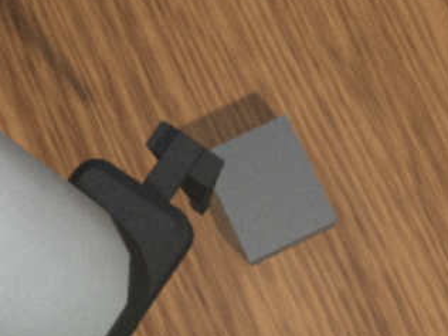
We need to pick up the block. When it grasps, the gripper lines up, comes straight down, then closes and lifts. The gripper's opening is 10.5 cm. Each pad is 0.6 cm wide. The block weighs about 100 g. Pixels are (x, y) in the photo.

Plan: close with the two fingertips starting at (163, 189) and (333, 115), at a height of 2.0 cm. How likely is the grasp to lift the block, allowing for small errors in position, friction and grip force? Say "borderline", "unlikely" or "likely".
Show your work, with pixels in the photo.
Way in: clear.
The fingers overlap it by 1.2 cm from their tips.
Width at the pads: 5.3 cm
Once gripped, the pads press on it head-on.
Weight: about 100 g
Center of mass: (268, 191), 2.4 cm horizontally from the middle of where it's gripped
The pads can hold that.
Answer: likely
